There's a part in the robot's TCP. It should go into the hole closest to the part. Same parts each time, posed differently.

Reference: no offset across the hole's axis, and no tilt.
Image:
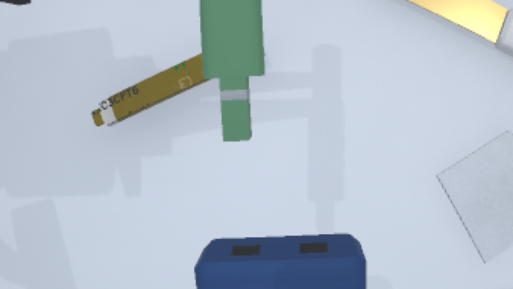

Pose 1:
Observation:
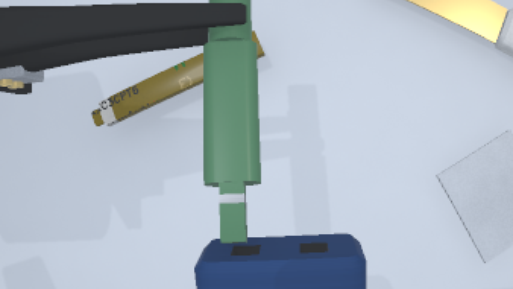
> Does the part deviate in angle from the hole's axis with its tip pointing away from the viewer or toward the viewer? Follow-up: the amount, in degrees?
toward, 21°

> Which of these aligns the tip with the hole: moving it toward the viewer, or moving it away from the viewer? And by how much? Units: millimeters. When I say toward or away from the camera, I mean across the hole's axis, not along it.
0 mm
